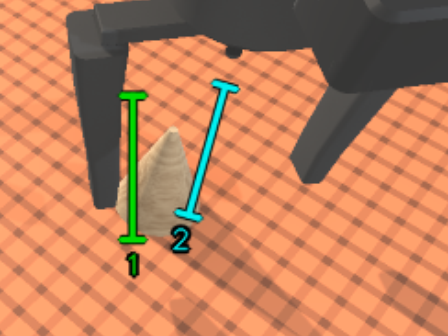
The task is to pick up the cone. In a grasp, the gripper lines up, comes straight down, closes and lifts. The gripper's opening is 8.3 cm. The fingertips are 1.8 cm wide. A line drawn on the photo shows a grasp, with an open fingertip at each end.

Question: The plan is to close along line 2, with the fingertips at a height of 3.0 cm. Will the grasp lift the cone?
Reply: No
